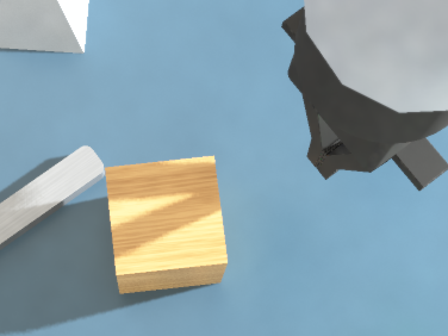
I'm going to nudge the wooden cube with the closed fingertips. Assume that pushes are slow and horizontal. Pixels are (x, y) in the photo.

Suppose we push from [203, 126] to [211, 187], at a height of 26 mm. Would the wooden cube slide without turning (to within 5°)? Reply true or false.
false
